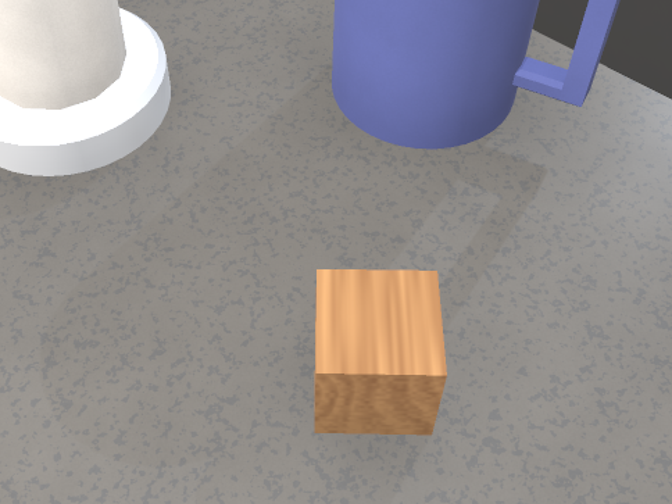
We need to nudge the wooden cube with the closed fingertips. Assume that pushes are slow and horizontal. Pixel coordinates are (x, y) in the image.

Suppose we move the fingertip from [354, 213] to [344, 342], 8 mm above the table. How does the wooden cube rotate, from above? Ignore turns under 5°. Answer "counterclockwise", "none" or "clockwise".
counterclockwise

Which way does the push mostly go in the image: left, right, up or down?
down
